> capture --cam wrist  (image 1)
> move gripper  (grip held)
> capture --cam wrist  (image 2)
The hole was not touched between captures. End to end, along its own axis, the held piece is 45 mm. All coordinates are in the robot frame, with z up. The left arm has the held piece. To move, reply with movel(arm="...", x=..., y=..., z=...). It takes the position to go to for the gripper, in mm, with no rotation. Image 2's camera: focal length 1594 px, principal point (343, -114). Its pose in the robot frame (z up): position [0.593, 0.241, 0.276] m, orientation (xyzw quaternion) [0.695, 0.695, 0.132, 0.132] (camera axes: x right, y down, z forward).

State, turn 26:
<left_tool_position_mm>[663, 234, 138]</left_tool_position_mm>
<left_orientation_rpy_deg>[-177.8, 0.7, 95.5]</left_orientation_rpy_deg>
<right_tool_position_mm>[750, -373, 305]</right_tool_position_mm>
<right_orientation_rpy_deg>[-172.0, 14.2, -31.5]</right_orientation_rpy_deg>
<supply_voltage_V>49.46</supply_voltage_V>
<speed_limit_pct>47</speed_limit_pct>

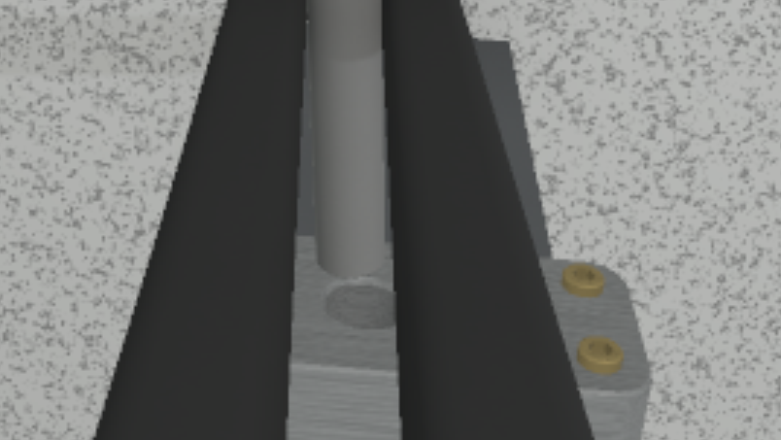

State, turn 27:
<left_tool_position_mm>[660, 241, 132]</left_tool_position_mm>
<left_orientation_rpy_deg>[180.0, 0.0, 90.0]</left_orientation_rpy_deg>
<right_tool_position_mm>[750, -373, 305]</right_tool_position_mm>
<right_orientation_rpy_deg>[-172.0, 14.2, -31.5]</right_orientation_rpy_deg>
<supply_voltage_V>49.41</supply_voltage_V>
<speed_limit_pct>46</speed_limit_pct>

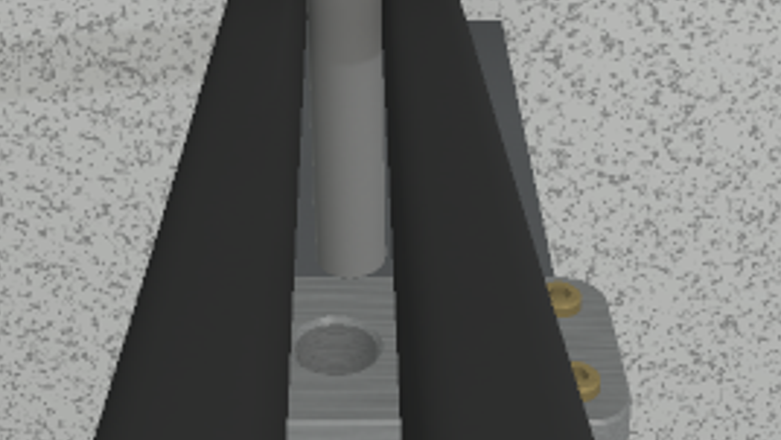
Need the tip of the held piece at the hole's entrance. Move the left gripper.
movel(arm="left", x=671, y=239, z=131)

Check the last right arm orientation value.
[-172.0, 14.2, -31.5]

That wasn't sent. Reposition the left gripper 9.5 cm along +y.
movel(arm="left", x=660, y=336, z=132)
